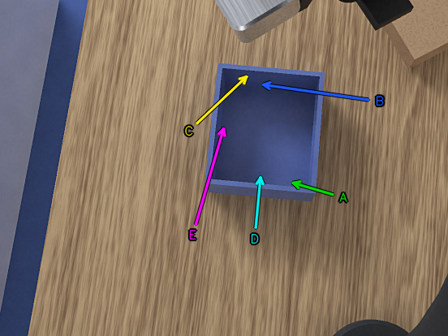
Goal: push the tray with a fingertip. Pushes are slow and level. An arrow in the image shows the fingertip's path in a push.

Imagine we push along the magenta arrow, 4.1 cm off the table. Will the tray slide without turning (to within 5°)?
No.
